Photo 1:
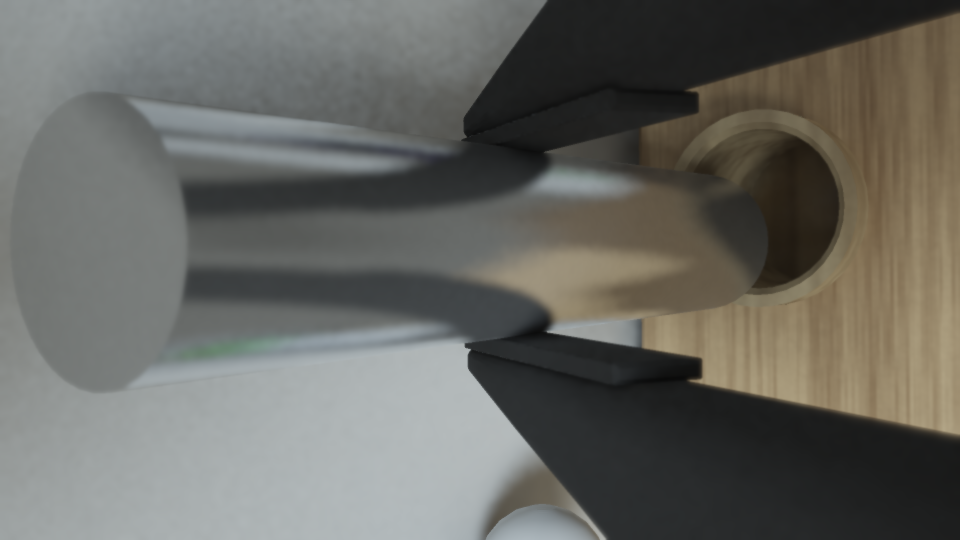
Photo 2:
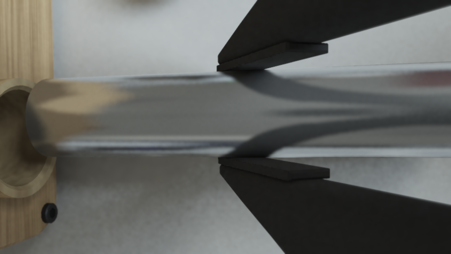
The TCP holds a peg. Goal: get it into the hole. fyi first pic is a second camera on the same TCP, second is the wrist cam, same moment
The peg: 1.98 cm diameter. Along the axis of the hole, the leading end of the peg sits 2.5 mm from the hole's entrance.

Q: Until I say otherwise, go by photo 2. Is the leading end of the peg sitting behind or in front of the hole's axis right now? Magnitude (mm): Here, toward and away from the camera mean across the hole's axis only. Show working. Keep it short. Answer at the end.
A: Photo 2: tip at [50, 117], hole at [24, 137]
Photo 1: tip at [702, 242], hole at [755, 208]
Let g be the gap along the axis, d the offset away from photo 2's camera, and s the offset downward in photo 2
s ≈ -4.8 mm
In photo 2 it looks 6.3 mm out along the axis: 0.8 g + 0.61 d + 0.01 s = 6.3
In photo 1 it looks 7.1 mm out along the axis: 0.35 g + 0.93 d + 0.09 s = 7.1
Solving: g = 2.5 mm, d = 7.2 mm
Final answer: 7.2 mm behind

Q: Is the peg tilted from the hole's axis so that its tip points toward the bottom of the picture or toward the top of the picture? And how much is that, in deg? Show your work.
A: Tip at [50, 117]
50 mm back along its center line: [243, 114]
If it were straight, that would be at [243, 114]
The difference has a component of 0.0 px toward the top of the picture
At about 4.4 px/mm, that's 0.0 / 4.4 = 0.0 mm
Its back end leans asin(0.0 / 50) = 0° that way
Final answer: 0 deg
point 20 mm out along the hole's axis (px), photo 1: [700, 204]
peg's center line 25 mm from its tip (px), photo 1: [623, 242]
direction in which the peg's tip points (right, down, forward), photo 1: [0.58, -0.02, 0.81]
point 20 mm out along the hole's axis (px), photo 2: [99, 137]
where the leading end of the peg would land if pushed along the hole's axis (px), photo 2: [42, 118]
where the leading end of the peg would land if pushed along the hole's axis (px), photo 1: [708, 242]
